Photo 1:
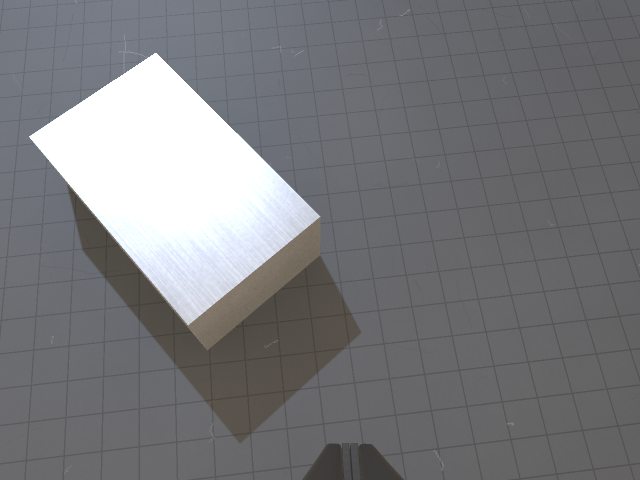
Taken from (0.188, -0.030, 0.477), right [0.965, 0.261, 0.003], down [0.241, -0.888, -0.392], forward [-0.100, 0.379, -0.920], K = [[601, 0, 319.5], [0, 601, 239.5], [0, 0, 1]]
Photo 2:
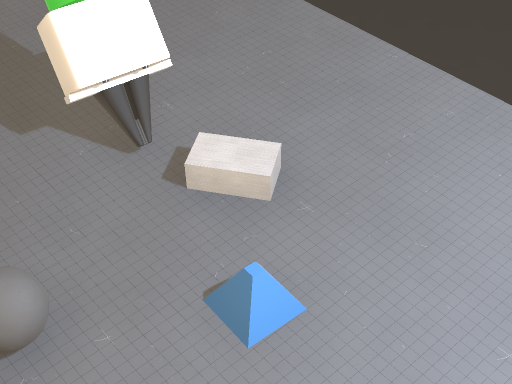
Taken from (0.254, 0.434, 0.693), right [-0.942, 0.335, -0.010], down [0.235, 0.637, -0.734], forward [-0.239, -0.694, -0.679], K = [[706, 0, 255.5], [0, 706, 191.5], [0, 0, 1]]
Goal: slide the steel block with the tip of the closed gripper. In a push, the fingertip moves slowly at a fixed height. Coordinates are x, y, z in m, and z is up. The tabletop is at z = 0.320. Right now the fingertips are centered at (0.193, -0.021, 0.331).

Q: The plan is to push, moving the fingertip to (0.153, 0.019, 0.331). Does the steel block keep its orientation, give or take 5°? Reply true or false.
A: true

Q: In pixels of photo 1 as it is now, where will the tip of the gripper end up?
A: (235, 260)
